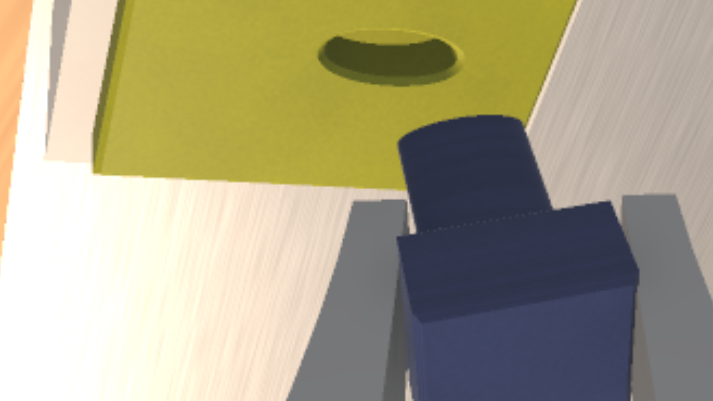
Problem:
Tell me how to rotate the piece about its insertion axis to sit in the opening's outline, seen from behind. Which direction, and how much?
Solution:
Clockwise, 19 degrees
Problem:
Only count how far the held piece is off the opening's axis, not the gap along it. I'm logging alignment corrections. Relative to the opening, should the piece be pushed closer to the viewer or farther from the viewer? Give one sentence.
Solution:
It should be pushed closer to the viewer.
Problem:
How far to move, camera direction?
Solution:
10.5 mm toward the camera.
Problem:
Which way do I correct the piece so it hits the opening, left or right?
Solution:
left
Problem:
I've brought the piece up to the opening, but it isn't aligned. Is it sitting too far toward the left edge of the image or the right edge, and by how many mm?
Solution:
The right edge, 6.0 mm
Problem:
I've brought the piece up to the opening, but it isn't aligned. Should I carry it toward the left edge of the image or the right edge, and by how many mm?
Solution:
The left edge, 6.0 mm
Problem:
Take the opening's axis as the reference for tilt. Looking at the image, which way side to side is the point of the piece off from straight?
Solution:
Right
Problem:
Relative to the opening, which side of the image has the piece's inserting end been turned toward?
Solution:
Right
